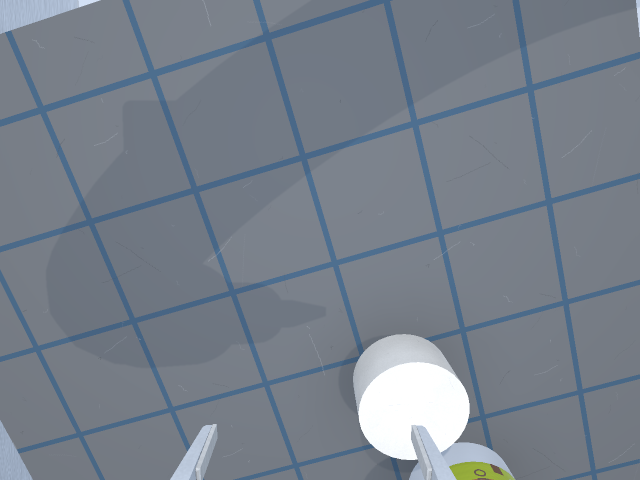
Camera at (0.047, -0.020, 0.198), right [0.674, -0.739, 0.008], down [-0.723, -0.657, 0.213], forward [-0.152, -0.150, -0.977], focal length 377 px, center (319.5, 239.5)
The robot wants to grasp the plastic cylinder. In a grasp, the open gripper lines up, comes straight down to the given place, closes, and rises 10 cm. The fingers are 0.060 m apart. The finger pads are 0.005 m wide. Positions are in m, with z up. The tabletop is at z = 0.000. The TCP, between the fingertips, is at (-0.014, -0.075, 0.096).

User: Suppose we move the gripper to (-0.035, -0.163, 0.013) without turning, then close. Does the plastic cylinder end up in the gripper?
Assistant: No.

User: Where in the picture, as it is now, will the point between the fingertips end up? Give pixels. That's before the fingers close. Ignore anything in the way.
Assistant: (405, 440)

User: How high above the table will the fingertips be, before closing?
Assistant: 0.013 m

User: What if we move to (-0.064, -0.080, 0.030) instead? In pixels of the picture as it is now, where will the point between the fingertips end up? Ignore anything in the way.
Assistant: (255, 407)

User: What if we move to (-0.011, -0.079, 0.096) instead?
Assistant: (330, 429)

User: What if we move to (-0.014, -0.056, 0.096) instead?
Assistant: (266, 393)

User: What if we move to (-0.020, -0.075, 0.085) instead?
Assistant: (303, 418)
